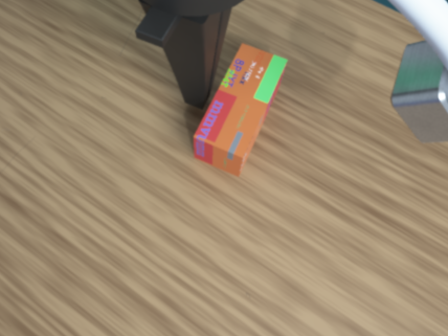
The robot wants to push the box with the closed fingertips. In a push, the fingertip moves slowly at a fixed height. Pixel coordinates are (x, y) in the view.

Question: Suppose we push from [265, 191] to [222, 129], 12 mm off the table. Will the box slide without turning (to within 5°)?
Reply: No.
